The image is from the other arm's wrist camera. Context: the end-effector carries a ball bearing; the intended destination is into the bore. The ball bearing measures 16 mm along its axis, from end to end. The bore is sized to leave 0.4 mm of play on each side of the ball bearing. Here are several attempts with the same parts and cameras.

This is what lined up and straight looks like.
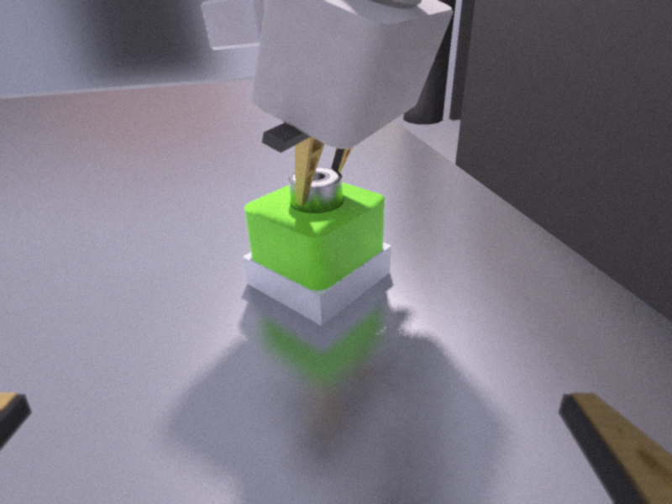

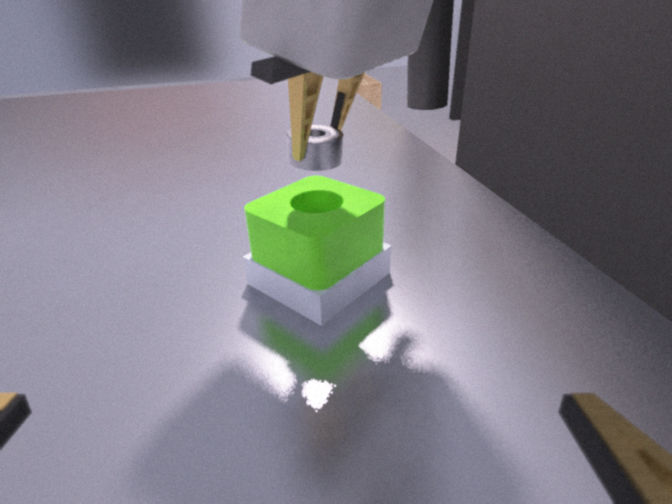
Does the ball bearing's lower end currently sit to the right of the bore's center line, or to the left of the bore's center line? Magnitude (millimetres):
0.3 mm right
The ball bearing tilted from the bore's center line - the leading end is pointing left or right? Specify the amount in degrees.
3 degrees left
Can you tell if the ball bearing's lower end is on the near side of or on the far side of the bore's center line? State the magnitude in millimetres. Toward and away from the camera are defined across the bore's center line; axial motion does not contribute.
0.2 mm to the near side
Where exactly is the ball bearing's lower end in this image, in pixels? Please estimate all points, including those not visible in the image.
(315,159)

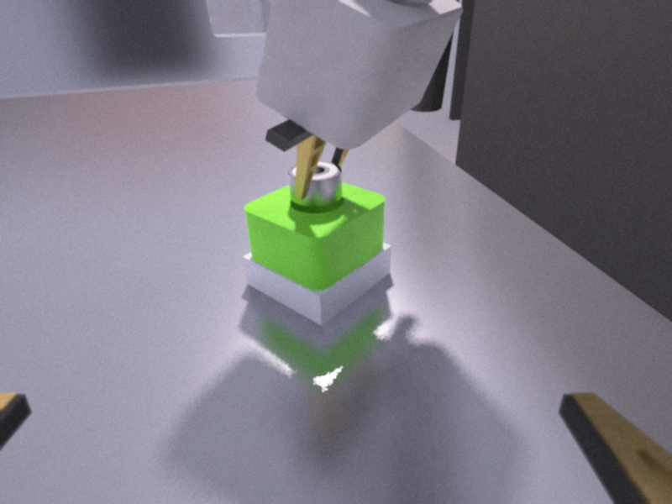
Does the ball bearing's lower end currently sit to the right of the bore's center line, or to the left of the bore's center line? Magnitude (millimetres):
0.1 mm left
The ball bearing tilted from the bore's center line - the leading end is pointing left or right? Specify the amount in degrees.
0 degrees
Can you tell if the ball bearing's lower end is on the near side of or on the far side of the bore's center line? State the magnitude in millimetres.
0.3 mm to the near side
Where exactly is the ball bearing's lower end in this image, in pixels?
(316,194)

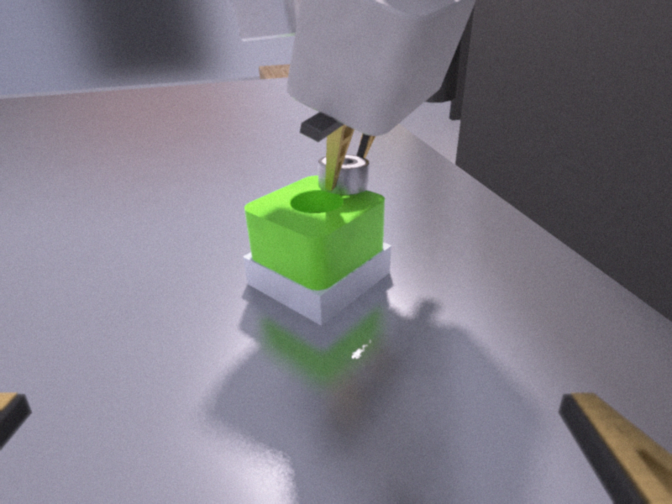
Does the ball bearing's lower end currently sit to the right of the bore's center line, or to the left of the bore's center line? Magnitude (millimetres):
17.0 mm right
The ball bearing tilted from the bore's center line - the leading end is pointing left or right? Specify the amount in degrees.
3 degrees left
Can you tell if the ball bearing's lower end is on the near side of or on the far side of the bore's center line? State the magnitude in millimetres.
13.0 mm to the far side
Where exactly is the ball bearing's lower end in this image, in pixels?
(343,185)

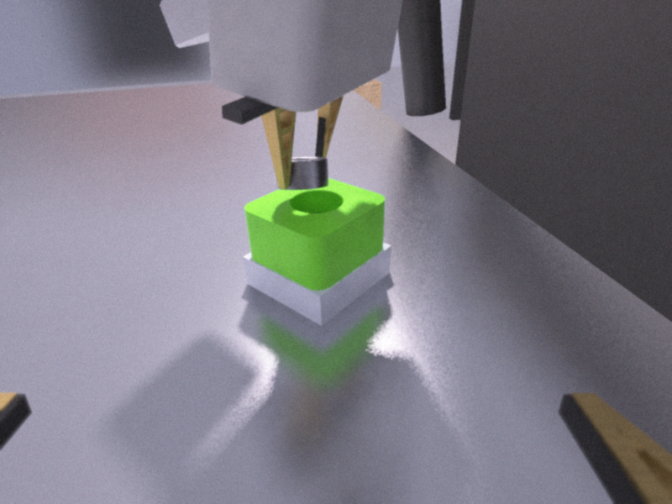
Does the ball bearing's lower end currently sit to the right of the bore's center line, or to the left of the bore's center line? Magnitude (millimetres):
8.3 mm left
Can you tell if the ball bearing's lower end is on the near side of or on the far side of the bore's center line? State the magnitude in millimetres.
2.5 mm to the near side
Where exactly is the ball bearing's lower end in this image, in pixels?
(302,186)

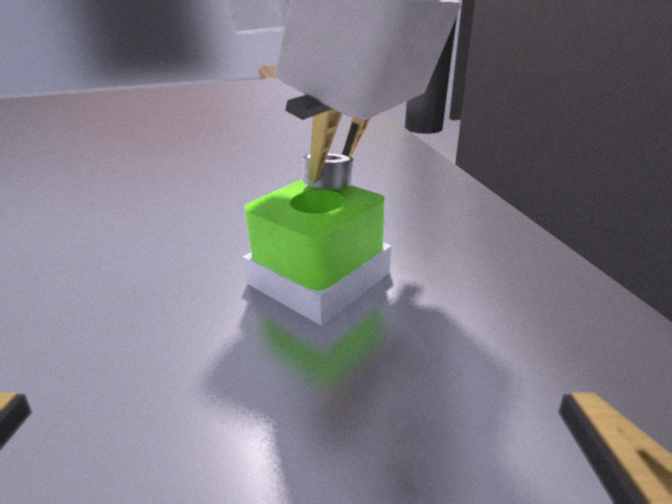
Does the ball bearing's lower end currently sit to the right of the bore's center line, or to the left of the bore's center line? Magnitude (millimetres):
7.3 mm right
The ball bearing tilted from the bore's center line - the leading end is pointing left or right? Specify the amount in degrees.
5 degrees left
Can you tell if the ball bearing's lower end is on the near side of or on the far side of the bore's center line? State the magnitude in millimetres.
18.1 mm to the far side
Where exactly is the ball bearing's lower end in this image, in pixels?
(327,182)

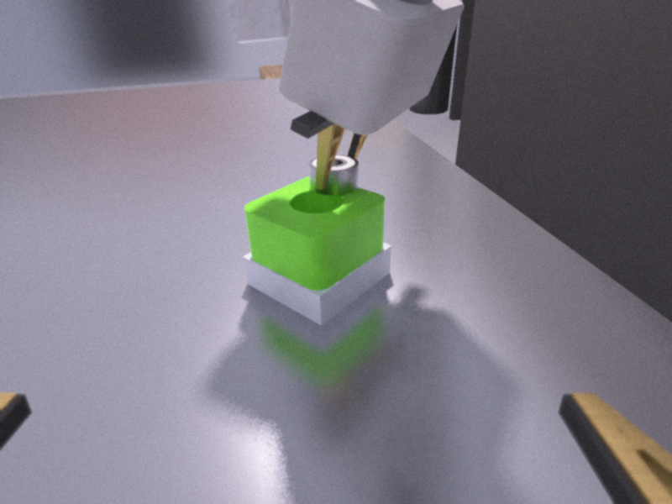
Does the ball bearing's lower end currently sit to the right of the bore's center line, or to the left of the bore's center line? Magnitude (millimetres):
11.5 mm right
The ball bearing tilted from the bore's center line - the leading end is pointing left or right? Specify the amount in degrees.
1 degree left
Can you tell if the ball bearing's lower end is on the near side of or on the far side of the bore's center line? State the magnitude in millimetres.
20.7 mm to the far side
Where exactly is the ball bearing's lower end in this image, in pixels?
(334,185)

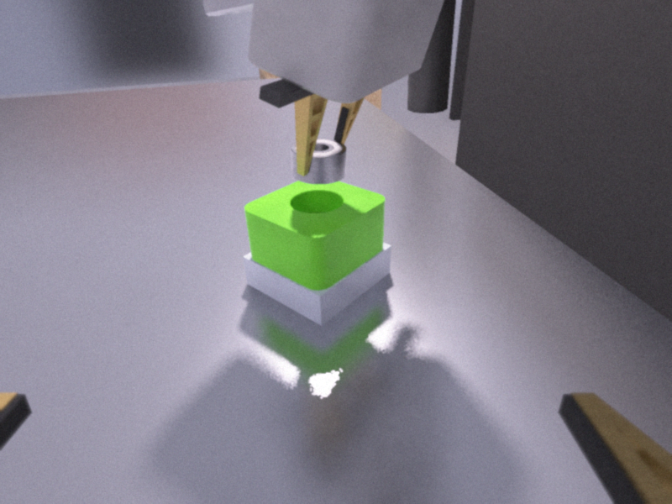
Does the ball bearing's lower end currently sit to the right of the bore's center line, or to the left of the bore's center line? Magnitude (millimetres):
2.2 mm right
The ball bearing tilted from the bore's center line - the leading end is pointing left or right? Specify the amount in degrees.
2 degrees left
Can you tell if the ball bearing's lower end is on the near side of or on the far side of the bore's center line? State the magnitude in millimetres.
0.4 mm to the near side
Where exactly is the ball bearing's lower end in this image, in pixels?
(318,173)
